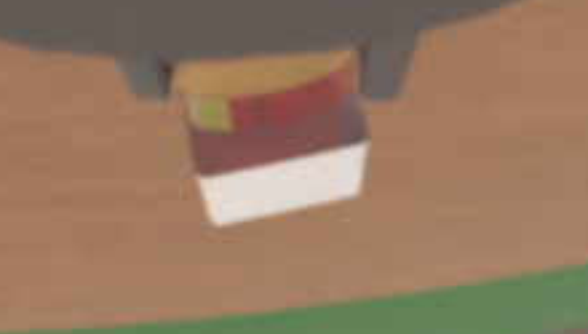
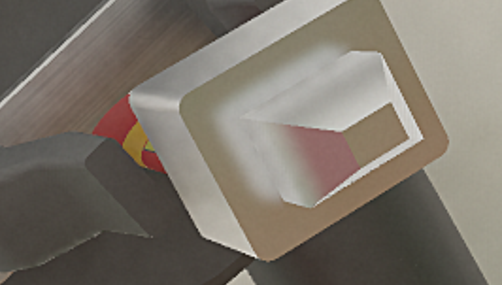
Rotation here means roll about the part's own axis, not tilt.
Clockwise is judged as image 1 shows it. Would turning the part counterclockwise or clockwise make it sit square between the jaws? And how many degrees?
clockwise, 14 degrees
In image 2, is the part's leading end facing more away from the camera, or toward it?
toward
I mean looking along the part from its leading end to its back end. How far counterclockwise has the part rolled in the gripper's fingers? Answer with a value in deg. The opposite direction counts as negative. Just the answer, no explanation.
-14
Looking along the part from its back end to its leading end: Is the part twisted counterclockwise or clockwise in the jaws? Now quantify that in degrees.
counterclockwise, 14 degrees
